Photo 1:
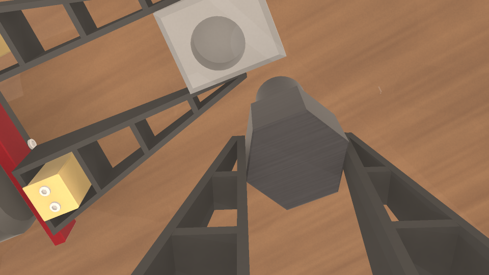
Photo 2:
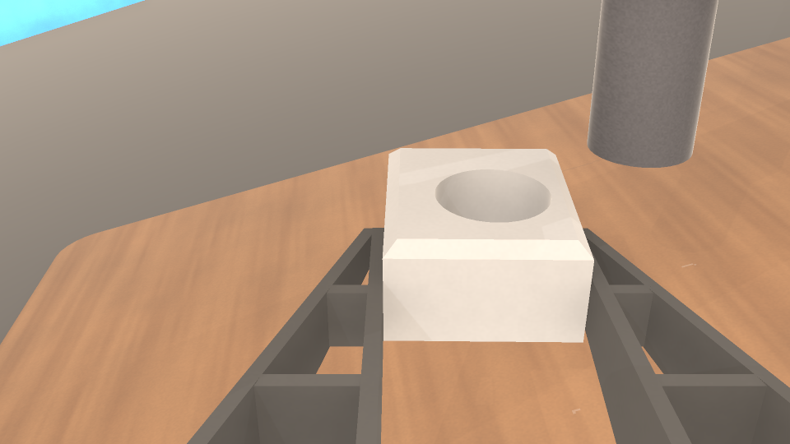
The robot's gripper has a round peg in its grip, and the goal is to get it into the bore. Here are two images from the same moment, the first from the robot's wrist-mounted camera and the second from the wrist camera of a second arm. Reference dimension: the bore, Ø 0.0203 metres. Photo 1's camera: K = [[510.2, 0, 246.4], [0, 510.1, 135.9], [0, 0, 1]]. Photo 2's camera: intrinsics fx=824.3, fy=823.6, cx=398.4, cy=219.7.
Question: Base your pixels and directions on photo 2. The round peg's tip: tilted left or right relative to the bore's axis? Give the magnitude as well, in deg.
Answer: 0.9° right
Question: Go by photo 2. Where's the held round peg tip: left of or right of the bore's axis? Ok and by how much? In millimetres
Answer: 24.9 mm right
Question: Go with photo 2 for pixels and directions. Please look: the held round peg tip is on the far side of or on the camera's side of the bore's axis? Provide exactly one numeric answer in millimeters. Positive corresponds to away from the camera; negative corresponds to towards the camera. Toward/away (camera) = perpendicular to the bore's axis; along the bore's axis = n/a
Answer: 19.4
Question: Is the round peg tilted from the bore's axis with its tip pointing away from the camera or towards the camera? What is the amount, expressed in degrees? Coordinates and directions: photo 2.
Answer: 0.6° towards
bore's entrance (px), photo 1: (218, 43)
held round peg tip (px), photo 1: (280, 100)
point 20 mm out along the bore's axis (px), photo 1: (215, 56)
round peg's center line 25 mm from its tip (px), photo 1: (286, 122)
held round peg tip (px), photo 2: (639, 146)
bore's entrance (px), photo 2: (492, 194)
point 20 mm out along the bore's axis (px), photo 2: (499, 85)
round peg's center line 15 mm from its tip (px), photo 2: (649, 69)
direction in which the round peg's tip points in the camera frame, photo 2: [0.01, 0.88, 0.47]
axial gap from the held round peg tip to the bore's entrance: 3.1 mm
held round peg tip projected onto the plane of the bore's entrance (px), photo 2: (636, 161)
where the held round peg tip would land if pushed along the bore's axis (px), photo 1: (280, 98)
